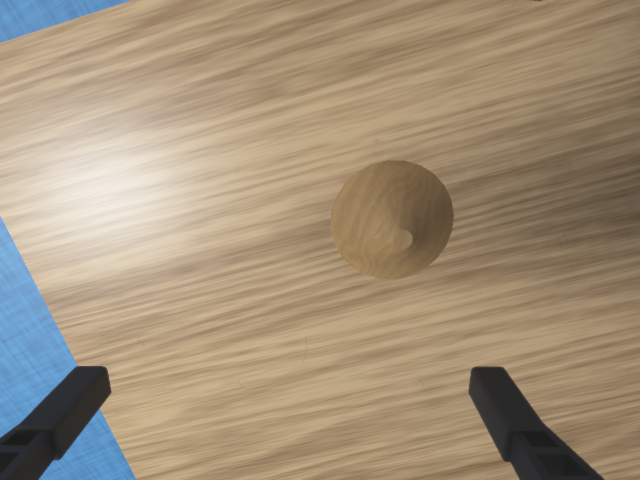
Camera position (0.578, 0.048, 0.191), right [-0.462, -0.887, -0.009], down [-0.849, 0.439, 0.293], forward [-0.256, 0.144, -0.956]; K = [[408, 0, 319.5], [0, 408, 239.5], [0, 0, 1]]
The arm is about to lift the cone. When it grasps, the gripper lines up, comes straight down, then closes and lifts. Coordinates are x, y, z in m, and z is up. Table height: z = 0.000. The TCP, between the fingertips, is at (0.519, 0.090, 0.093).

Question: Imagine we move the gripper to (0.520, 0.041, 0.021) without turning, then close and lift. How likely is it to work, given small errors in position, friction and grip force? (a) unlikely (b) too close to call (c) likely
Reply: a

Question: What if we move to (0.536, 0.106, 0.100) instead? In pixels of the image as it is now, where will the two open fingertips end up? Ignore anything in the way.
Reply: (10, 371) and (398, 372)

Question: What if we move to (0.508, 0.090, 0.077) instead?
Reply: (154, 376) and (464, 376)

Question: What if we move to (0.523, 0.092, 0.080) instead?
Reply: (120, 348) and (445, 348)

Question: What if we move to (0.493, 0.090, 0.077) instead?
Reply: (180, 407) and (480, 408)
